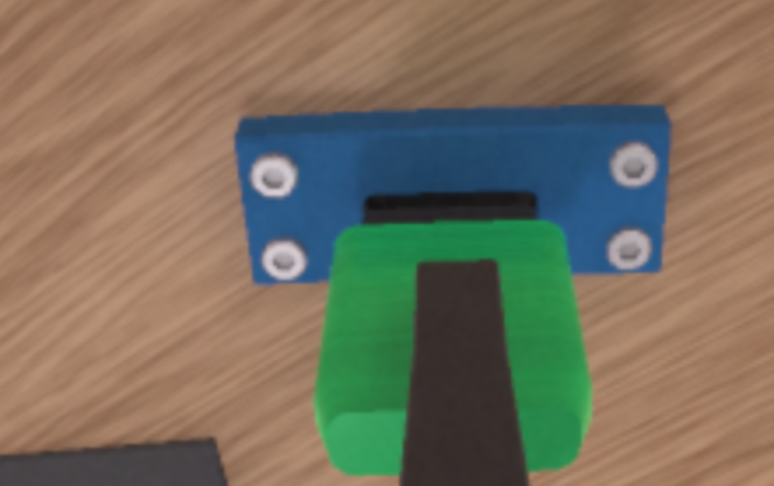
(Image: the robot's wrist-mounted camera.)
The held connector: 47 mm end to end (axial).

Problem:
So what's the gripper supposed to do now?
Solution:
It's lined up and straight, so guide it straight in.
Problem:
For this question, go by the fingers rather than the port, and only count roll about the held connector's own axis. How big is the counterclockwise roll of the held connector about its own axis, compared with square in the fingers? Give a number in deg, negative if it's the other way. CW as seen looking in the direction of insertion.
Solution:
0
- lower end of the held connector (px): (449, 229)
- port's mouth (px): (450, 217)
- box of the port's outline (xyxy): [363, 190, 537, 243]
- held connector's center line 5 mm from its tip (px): (450, 247)
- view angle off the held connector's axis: 29°
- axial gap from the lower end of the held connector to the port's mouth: 3.9 mm
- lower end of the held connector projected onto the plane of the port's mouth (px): (449, 216)
